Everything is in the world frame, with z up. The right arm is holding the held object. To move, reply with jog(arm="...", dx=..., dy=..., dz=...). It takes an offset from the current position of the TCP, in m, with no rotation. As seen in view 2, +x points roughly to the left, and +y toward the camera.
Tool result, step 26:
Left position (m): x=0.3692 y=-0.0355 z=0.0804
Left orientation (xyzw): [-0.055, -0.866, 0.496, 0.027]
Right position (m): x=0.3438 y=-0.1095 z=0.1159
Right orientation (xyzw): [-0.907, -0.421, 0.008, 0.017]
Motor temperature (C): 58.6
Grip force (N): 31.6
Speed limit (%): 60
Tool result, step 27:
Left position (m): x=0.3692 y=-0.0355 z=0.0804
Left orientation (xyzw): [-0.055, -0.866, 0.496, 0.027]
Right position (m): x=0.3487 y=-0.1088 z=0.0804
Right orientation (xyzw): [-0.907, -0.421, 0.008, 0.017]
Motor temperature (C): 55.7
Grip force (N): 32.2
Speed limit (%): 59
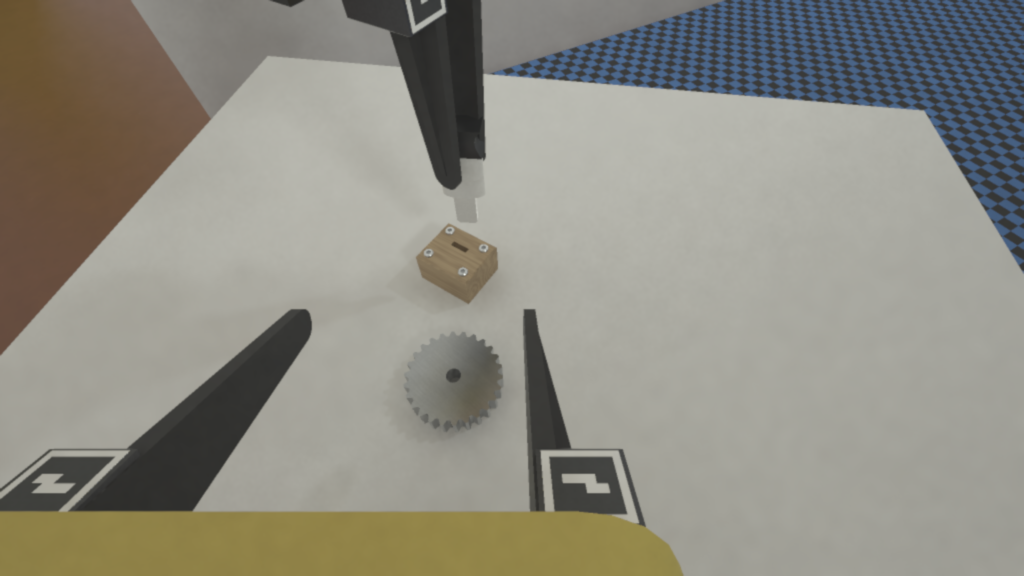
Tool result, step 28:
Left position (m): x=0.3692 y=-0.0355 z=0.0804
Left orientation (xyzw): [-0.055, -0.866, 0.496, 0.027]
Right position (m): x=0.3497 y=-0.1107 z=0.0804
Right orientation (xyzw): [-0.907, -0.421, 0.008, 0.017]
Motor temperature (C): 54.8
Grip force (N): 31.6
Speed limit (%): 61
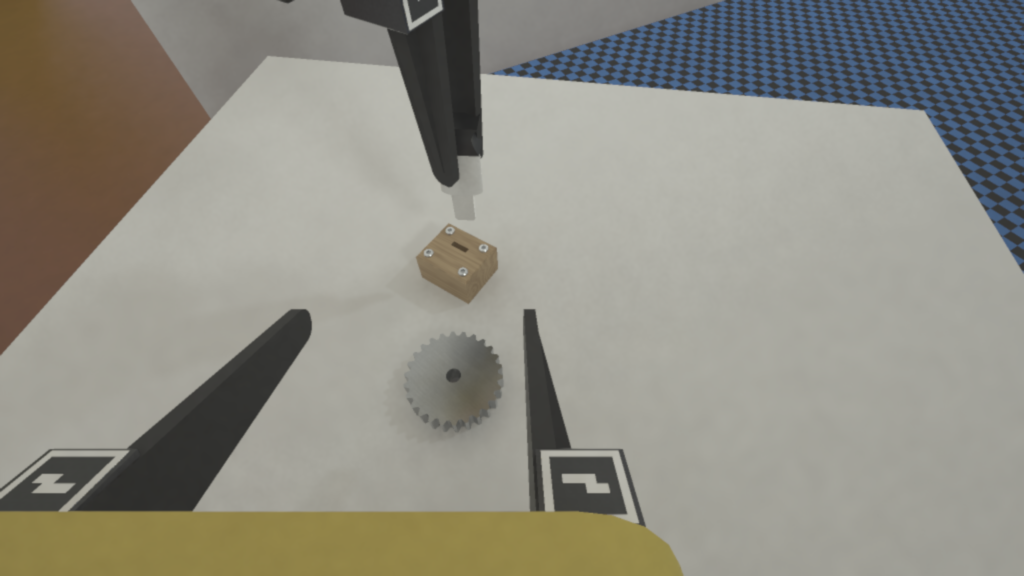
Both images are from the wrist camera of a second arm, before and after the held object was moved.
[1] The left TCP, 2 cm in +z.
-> jog(arm="left", dx=0.0000, dy=0.0000, dz=0.0200)

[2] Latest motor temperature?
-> 54.8 C

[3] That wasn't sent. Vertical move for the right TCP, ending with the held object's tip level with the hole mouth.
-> jog(arm="right", dx=0.0000, dy=0.0000, dz=-0.0278)
